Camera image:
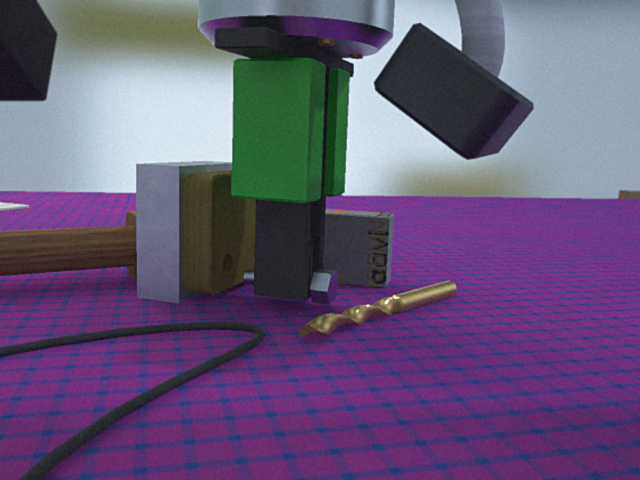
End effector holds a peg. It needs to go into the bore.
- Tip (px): [246, 276]
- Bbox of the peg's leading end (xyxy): [243, 269, 249, 282]
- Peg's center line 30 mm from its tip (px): [316, 285]
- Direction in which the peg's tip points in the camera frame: [-0.93, -0.10, 0.35]
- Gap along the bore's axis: 8 mm
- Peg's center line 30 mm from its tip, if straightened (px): [316, 285]
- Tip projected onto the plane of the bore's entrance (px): [227, 274]
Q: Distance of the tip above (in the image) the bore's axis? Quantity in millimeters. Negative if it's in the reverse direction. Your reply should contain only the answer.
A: -4
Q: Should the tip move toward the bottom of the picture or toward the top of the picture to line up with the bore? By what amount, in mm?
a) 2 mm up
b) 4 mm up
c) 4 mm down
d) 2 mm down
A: b
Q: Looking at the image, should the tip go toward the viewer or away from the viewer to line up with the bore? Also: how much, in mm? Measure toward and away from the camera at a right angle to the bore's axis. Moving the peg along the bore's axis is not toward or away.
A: Toward, 1 mm
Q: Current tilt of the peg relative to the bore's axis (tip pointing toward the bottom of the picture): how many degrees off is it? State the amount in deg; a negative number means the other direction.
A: -0.3
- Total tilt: 0.7°
